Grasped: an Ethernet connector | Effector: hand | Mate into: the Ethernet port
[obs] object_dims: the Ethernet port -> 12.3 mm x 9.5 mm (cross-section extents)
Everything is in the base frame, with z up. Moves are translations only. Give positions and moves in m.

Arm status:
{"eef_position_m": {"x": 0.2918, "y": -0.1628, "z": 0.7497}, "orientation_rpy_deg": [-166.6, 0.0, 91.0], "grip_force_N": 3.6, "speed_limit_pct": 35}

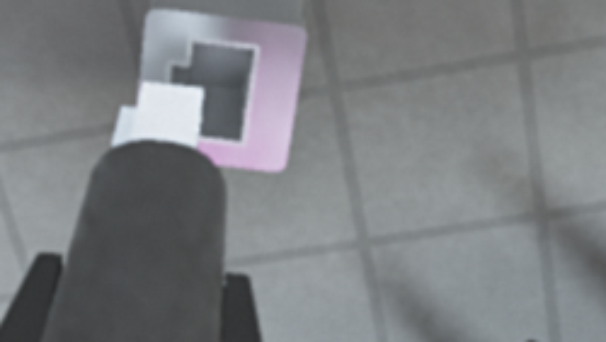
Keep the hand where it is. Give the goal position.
{"x": 0.2918, "y": -0.1628, "z": 0.7497}
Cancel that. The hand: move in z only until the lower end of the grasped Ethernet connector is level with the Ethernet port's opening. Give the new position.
{"x": 0.2918, "y": -0.1628, "z": 0.7426}
